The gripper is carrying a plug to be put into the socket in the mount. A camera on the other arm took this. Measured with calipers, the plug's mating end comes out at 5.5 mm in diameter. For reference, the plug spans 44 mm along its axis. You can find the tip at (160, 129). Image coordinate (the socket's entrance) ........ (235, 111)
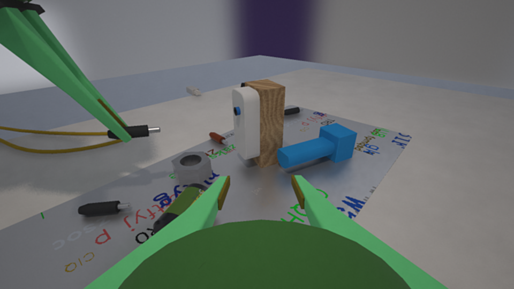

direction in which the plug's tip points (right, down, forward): [0.95, -0.12, 0.29]
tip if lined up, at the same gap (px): (159, 125)
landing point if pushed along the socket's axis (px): (235, 115)
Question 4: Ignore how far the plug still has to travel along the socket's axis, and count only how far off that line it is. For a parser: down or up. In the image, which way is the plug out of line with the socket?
down
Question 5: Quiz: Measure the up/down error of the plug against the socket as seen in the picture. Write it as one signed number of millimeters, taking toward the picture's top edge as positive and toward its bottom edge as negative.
-4 mm
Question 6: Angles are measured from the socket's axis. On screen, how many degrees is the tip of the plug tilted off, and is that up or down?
5.6°, down
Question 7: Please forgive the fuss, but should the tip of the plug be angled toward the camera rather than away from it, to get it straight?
No
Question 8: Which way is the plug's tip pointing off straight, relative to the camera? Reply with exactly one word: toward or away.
toward
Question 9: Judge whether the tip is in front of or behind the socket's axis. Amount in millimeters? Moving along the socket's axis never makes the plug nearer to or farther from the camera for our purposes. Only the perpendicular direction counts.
Can't tell exactly from this view: probably between 8 mm in front and 6 mm behind. A closer look or another angle would help.
